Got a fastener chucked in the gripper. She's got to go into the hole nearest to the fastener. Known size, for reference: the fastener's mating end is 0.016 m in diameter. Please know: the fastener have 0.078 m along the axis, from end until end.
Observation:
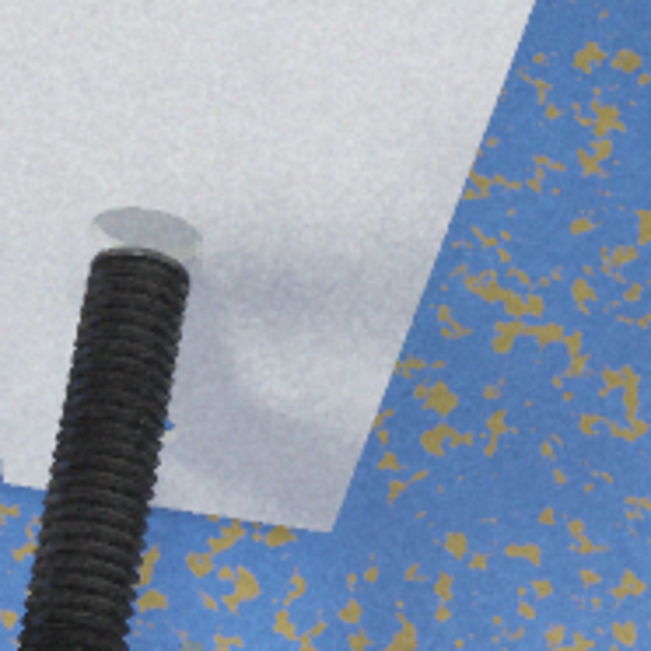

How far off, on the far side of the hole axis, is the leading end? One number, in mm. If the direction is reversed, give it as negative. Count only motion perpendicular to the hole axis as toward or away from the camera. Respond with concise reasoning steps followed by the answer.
Leading end at (140, 270), hole at (145, 236)
Gap along the axis ≈ 3.8 mm
Pushed straight in, it lands at (144, 247)
Its miss has a component of 11.7 px to the far side
Scale that way ≈ 3.13 px/mm
Offset = 11.7 / 3.13 = 3.7 mm
Answer: 3.7
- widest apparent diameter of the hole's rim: 115 px
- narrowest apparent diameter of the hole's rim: 54 px
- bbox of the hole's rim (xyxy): [89, 207, 202, 264]
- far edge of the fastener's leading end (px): (137, 290)
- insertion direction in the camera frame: [0.16, -0.93, 0.34]
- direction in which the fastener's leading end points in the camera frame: [0.17, -0.93, 0.33]
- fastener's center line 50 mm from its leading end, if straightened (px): (87, 583)
